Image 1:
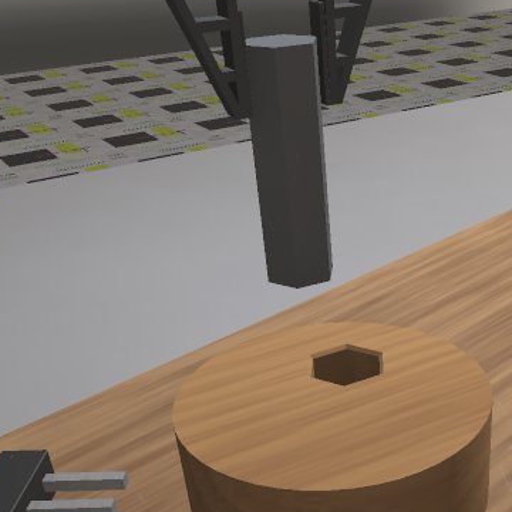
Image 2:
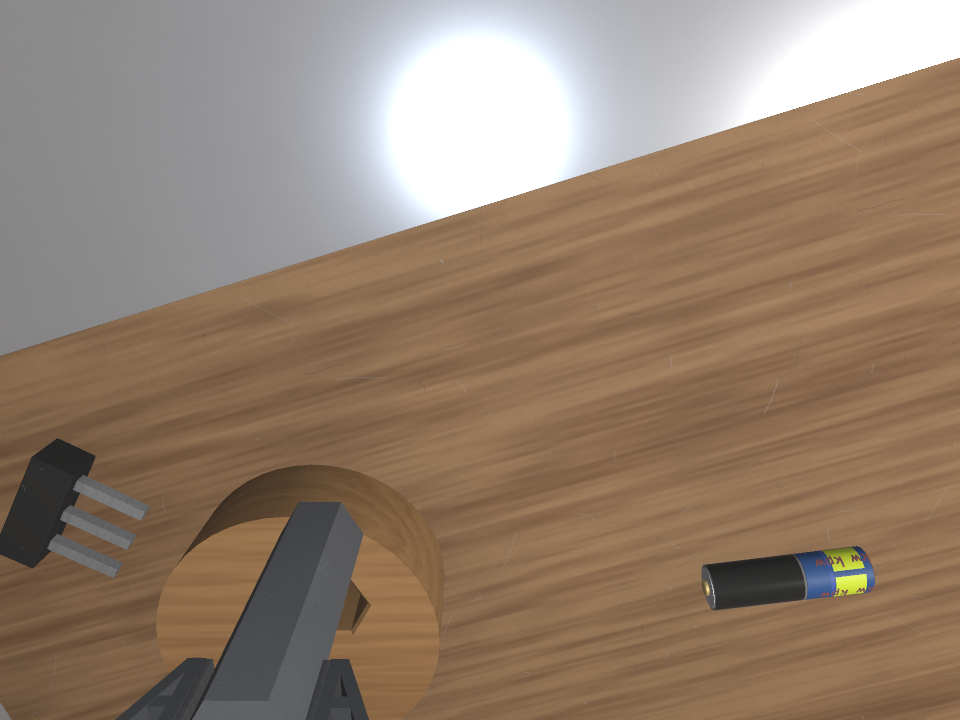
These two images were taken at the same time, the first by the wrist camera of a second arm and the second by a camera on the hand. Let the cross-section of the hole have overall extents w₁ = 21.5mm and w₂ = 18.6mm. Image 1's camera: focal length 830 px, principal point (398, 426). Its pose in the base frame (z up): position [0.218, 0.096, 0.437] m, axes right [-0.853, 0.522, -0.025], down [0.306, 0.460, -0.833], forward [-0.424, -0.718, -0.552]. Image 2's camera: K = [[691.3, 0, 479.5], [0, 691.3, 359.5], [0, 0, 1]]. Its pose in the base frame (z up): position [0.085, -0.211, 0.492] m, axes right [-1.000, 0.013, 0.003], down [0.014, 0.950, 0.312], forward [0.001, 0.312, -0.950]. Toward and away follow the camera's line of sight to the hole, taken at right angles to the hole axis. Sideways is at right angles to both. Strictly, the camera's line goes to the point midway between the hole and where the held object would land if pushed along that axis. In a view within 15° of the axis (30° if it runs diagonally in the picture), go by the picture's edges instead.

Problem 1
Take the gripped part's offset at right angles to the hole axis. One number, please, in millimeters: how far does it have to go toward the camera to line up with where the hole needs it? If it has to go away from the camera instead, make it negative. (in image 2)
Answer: -32 mm
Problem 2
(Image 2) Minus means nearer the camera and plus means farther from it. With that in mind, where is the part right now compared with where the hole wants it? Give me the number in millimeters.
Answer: -32 mm
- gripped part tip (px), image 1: (301, 274)
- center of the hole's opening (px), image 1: (345, 364)
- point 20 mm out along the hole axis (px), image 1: (340, 297)
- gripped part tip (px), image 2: (322, 533)
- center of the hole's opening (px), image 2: (329, 606)
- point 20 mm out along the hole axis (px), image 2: (313, 656)
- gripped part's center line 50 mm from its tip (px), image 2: (264, 683)
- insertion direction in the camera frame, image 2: [0.00, -0.31, 0.95]
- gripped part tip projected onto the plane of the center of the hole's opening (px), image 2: (333, 505)
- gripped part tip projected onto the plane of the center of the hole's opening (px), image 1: (305, 317)
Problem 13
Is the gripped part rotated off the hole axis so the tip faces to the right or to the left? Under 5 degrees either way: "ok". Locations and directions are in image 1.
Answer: ok
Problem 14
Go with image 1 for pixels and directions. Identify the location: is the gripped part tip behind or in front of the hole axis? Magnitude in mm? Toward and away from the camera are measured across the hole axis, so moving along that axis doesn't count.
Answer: behind, 31 mm
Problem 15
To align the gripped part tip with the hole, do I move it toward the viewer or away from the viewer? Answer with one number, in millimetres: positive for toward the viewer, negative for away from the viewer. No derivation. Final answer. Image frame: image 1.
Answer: 31
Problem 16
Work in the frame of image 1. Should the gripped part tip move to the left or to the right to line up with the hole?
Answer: right
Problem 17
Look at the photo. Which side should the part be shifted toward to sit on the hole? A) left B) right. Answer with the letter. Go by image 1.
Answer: B
